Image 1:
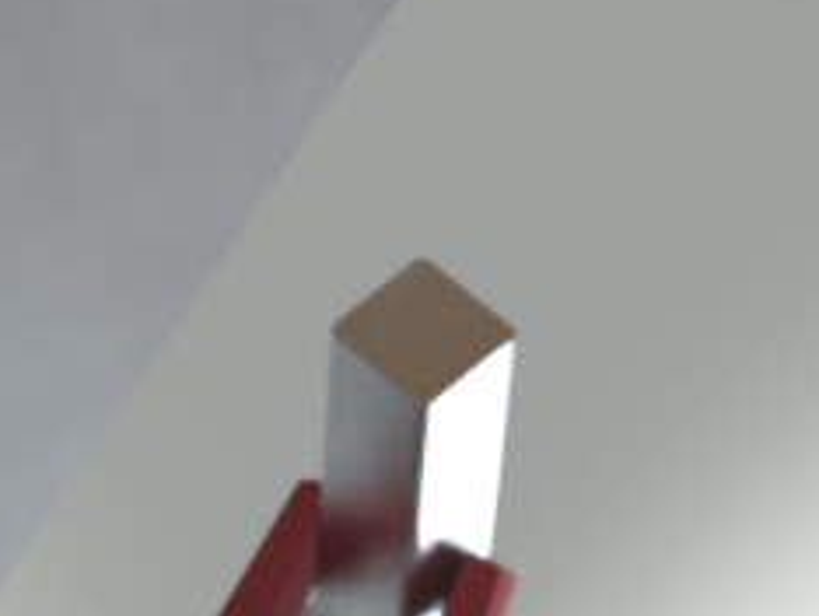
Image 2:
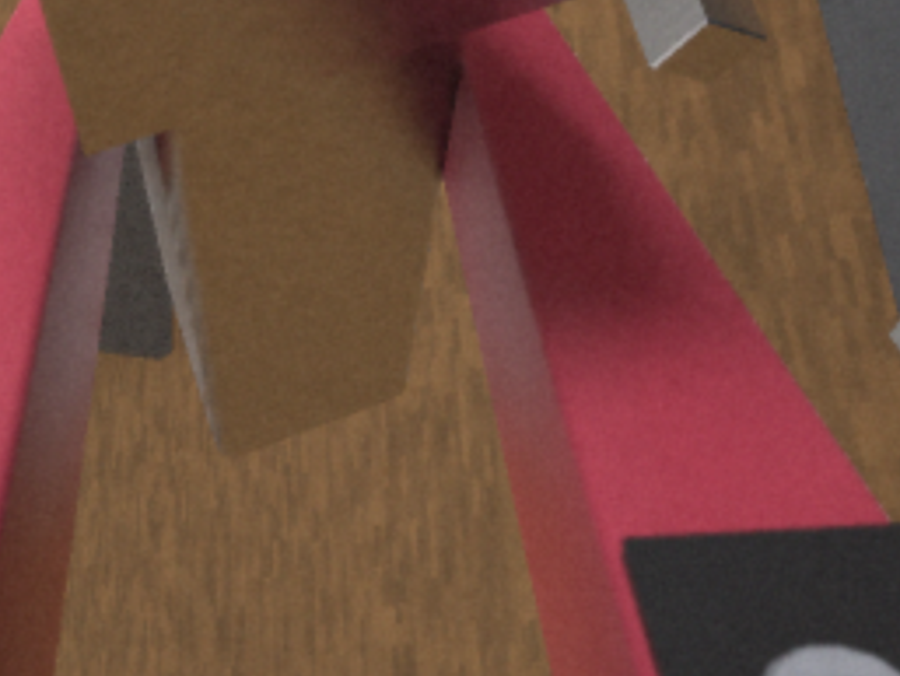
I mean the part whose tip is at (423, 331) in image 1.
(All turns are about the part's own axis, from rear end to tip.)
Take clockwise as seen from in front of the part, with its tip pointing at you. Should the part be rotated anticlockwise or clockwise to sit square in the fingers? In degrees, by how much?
Anticlockwise, 16.6°

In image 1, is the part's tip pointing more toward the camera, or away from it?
Toward

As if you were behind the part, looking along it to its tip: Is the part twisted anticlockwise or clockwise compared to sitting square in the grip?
Anticlockwise

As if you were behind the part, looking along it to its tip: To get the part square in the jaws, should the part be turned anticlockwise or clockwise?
Clockwise

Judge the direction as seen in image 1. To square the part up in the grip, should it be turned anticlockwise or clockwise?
Anticlockwise
